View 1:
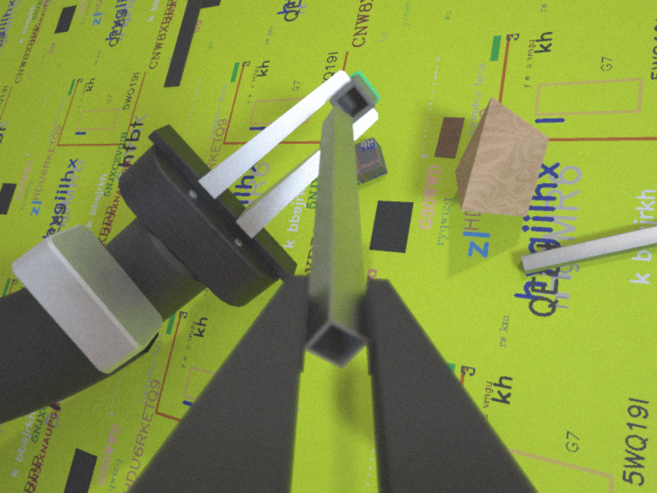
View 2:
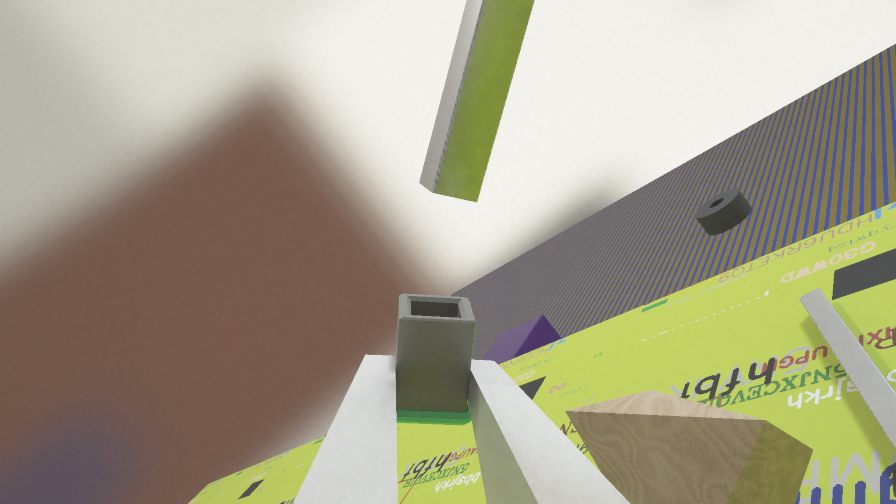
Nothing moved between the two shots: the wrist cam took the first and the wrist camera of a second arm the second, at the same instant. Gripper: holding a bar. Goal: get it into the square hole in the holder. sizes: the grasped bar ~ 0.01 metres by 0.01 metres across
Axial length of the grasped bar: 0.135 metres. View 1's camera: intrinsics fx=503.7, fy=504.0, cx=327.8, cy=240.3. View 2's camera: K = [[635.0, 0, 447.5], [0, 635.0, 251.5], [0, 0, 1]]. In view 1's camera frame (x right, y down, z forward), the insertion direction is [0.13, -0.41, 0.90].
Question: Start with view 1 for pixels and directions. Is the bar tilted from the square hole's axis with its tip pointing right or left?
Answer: left

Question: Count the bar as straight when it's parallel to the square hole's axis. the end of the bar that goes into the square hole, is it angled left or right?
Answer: left

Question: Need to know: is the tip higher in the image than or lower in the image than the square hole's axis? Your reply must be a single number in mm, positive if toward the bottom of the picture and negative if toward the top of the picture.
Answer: 3.3

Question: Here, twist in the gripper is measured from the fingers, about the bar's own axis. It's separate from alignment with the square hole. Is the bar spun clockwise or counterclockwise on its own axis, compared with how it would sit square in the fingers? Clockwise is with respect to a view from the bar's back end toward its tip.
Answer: clockwise

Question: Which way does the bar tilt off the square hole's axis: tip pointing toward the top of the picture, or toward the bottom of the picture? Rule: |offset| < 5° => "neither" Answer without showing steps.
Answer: up

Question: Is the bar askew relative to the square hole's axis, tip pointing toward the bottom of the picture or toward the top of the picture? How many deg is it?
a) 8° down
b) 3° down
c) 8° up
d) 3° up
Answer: c

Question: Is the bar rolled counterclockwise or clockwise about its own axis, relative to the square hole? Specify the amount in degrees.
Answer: 15° counterclockwise

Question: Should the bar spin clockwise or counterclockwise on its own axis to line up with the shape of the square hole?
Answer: clockwise

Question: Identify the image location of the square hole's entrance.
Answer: (352, 103)

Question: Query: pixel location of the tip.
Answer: (337, 121)

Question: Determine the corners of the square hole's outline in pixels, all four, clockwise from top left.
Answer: (336, 101), (353, 86), (368, 105), (350, 119)

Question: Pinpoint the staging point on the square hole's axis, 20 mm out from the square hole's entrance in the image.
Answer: (347, 111)

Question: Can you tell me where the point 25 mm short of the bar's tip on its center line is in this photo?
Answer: (337, 143)

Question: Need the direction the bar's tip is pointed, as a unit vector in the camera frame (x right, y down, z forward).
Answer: [0.02, -0.54, 0.84]

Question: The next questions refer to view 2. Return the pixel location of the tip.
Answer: (447, 192)

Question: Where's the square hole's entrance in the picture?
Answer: (435, 306)

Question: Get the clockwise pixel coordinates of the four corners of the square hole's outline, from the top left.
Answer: (410, 297), (458, 299), (462, 316), (411, 313)

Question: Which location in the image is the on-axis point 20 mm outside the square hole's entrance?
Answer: (443, 217)

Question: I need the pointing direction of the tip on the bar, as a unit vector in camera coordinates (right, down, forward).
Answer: [-0.26, 0.94, 0.23]

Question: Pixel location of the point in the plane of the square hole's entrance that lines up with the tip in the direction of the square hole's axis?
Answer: (437, 314)

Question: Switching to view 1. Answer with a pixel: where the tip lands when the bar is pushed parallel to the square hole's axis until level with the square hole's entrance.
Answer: (344, 110)
